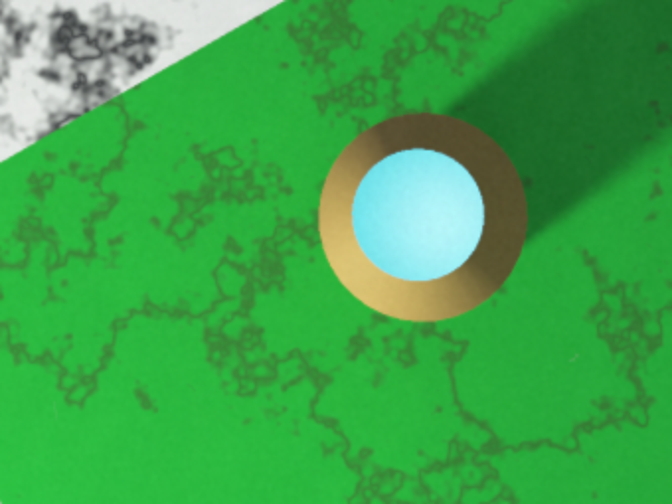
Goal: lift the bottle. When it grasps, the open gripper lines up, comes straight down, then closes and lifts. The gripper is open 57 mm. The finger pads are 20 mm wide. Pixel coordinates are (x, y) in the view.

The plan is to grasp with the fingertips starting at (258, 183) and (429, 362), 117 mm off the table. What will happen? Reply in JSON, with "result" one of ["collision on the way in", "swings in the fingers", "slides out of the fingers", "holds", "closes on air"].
{"result": "slides out of the fingers"}
